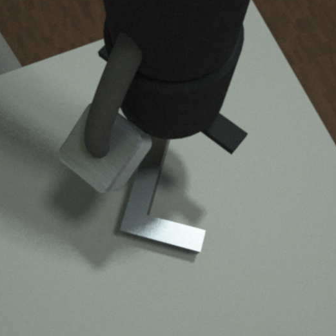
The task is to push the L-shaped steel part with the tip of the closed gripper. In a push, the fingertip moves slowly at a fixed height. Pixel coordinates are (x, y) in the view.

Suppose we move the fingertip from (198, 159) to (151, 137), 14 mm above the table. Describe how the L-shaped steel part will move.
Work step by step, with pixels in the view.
In the view, it goes mostly left.
The center of mass is at (155, 197).
The push's line passes above the center of mass.
Pushing left, above the center of mass, turns it counterclockwise.
Answer: It slides, and turns counterclockwise by about 20° (seen from above).
